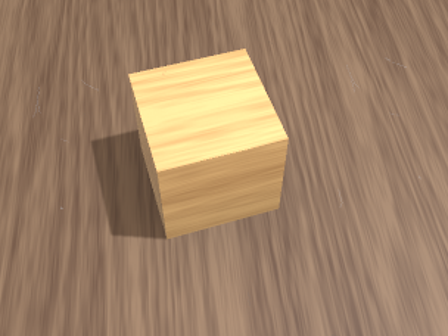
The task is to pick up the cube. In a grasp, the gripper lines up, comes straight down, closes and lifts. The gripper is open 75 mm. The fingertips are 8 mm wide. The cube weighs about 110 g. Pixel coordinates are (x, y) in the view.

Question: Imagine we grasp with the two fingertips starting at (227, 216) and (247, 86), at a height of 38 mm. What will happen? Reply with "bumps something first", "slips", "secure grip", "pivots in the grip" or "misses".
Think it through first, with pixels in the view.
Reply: Way in: a finger hits the cube at (244, 52).
Answer: bumps something first
